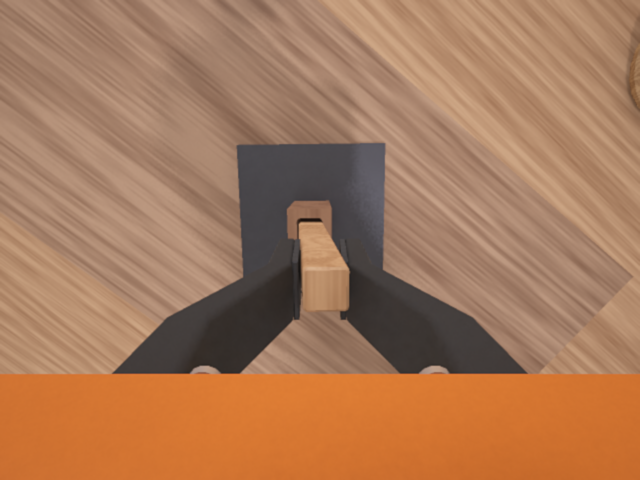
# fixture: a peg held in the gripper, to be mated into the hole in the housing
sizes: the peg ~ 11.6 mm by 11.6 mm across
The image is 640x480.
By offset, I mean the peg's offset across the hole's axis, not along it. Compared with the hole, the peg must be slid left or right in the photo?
Left
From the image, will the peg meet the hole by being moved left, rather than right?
Yes
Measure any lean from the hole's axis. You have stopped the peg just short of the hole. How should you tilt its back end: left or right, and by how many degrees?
Left, 4°
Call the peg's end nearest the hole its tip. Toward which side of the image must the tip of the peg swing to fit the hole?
Right
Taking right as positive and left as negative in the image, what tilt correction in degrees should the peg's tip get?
4°
